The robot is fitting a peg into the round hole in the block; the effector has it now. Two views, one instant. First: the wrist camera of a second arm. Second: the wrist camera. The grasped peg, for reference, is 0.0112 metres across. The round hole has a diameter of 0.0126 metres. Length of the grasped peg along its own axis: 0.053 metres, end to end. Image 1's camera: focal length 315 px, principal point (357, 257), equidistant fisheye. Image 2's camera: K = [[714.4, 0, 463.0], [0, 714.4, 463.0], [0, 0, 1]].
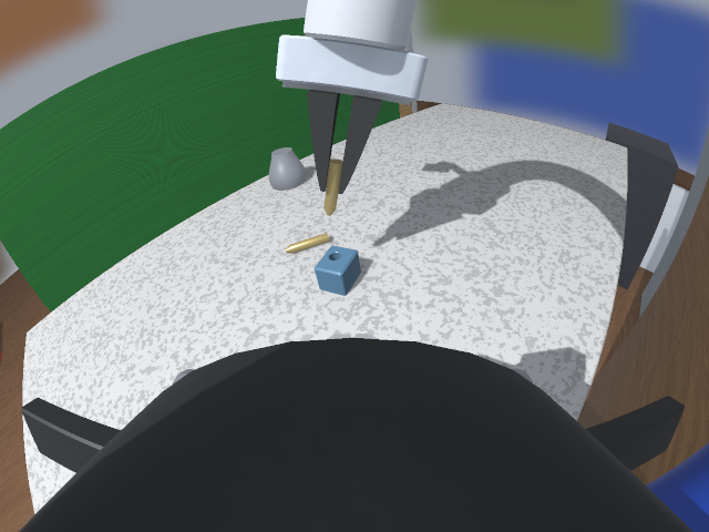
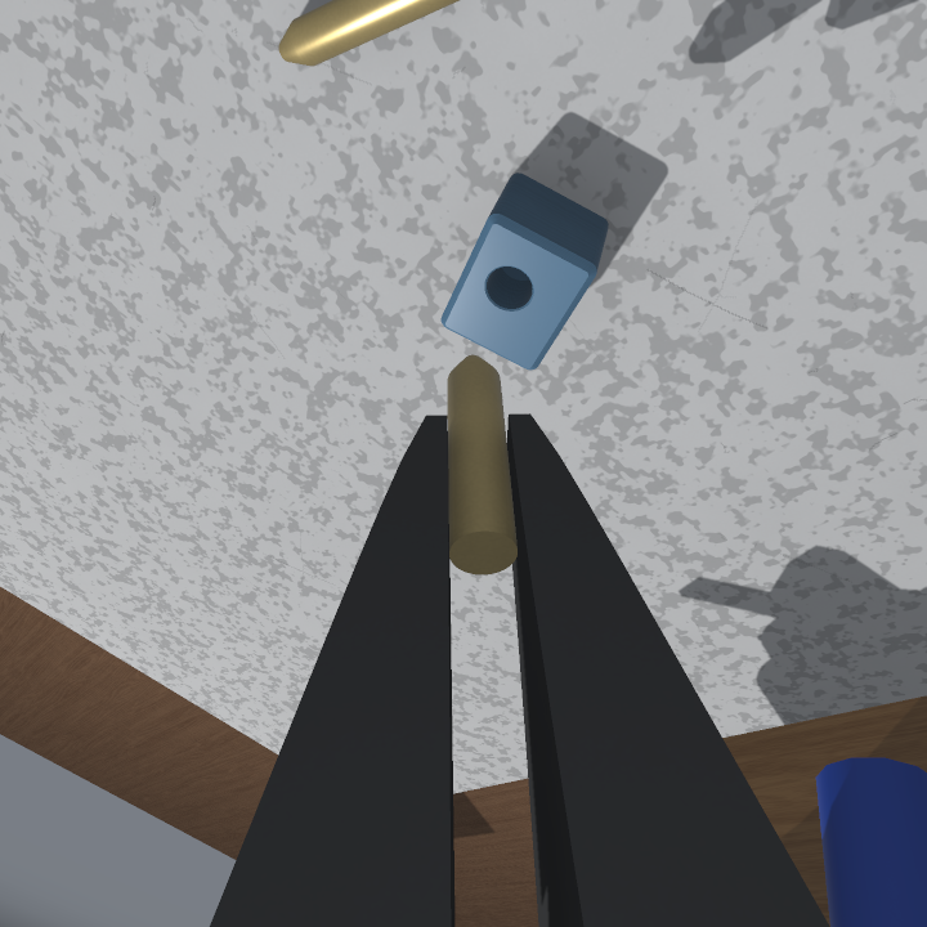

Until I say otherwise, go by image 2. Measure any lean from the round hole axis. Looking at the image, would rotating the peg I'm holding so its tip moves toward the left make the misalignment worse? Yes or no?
Yes
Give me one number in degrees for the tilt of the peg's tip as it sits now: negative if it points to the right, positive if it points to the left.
+15.3°
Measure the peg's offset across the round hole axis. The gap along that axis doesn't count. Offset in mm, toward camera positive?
6 mm
